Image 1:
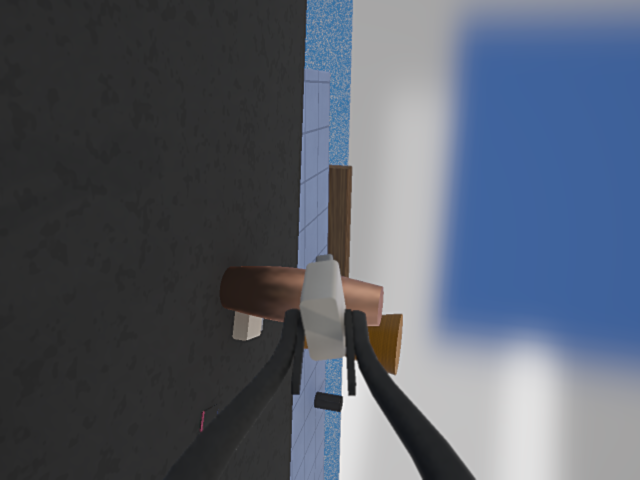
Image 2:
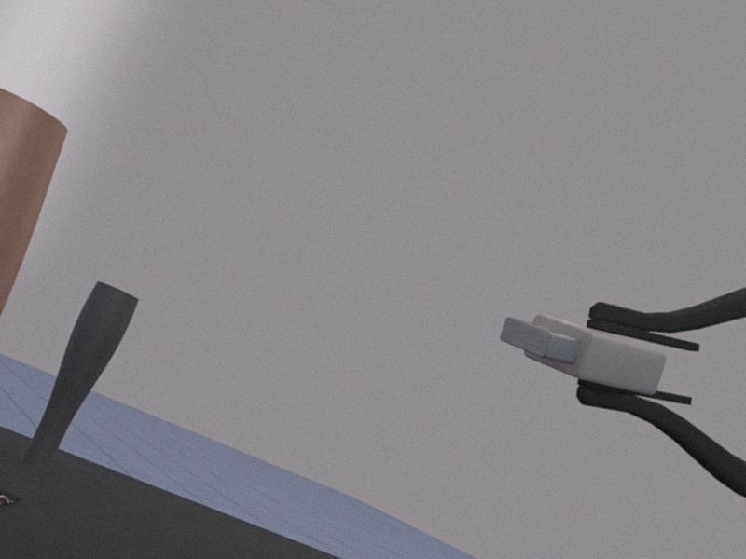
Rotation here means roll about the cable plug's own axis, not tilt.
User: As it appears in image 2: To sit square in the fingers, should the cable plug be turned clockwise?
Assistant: no
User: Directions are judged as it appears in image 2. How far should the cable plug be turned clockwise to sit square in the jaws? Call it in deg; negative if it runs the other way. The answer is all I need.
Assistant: -10
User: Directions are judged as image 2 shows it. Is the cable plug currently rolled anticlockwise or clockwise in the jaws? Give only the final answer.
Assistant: clockwise
